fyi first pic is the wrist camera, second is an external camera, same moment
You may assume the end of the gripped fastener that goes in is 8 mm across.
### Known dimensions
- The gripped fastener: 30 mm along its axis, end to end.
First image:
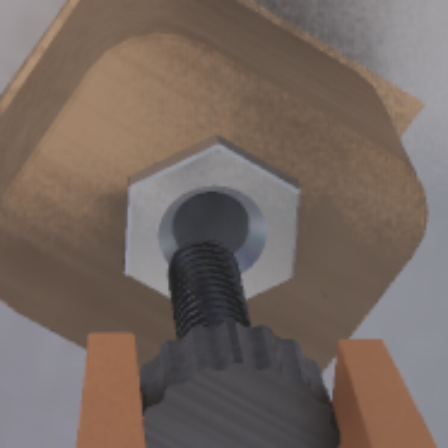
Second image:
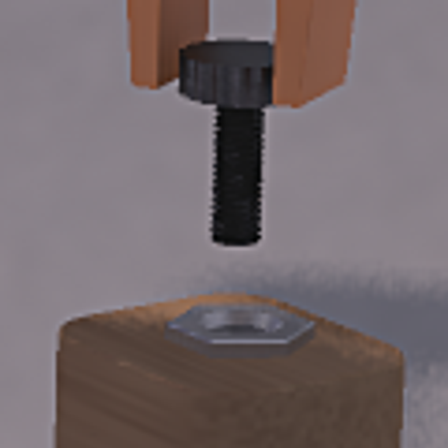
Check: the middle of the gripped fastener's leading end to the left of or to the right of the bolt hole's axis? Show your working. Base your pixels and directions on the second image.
Tip at (235, 240), bolt hole at (240, 322)
Gap along the axis ≈ 11.9 mm
Pushed straight in, it lands at (232, 314)
Its miss has a component of 8.1 px left
Scale that way ≈ 6.5 px/mm
Offset = 8.1 / 6.5 = 1.2 mm
=> left
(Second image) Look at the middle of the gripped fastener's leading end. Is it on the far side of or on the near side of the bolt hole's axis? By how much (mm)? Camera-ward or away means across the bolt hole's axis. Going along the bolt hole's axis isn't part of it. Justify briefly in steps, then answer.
The second image: tip at (235, 240), bolt hole at (240, 322)
The first image: tip at (202, 269), bolt hole at (212, 234)
Let g be the gap along the axis, d the offset away from the second image's camera, and s the offset to the right in the second image
s ≈ -1.3 mm
In the second image it looks 12.5 mm out along the axis: 0.96 g + 0.28 d = 12.5
In the first image it looks 3.4 mm out along the axis: 0.53 g - 0.84 d - 0.13 s = 3.4
Solving: g = 11.9 mm, d = 3.7 mm
=> far side, 3.7 mm
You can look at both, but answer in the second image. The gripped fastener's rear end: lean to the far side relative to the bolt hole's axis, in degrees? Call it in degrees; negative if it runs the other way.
0
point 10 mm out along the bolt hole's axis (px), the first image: (222, 283)
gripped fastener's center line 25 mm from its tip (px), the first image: (230, 421)
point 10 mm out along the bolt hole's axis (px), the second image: (242, 259)
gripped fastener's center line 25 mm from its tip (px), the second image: (240, 82)
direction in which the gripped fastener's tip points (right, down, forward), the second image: [-0.04, 0.97, 0.24]
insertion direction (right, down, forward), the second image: [-0.04, 0.97, 0.24]
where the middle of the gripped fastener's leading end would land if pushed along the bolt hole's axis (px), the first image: (192, 211)
